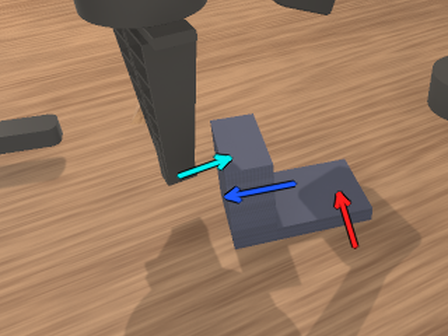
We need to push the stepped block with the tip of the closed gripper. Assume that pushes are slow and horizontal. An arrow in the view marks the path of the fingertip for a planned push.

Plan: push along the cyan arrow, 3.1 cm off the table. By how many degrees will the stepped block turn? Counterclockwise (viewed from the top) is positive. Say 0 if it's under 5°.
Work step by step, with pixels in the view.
The push goes from (179, 176) to (228, 158).
In the view, it goes mostly right.
The center of mass is at (265, 185). Projected to the push's height, it's at (264, 176).
The push's line passes above the center of mass.
Pushing right, above the center of mass, turns it clockwise.
Answer: -19
